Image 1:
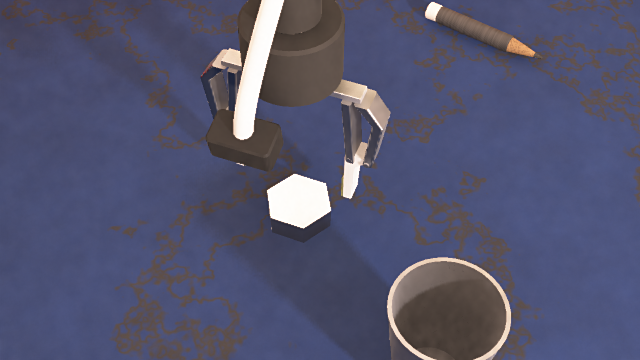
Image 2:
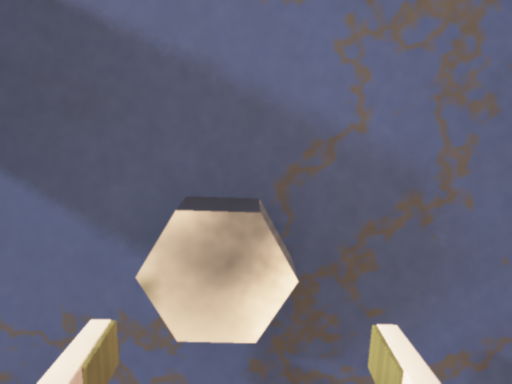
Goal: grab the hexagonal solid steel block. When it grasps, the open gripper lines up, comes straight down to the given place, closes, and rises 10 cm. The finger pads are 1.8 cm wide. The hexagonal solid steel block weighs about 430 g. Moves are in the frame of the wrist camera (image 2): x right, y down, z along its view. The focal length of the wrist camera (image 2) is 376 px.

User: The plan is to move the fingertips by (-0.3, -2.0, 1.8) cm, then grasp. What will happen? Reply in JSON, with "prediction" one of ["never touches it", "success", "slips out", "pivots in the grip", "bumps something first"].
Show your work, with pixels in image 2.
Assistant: Open fingertips: (125, 276) and (348, 281)
Their height above the table: 1.0 cm
Way in: clear.
The fingers overlap it by 1.2 cm from their tips.
Width at the pads: 6.0 cm
Once gripped, the pads press on it head-on.
Weight: about 430 g
Center of mass: (219, 267), 0.5 cm horizontally from the middle of where it's gripped
The pads can hold that.
Answer: {"prediction": "success"}

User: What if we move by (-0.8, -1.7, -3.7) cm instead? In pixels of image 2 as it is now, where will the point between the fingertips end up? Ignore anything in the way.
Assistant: (209, 336)

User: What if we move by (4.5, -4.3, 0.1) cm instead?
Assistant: (365, 225)
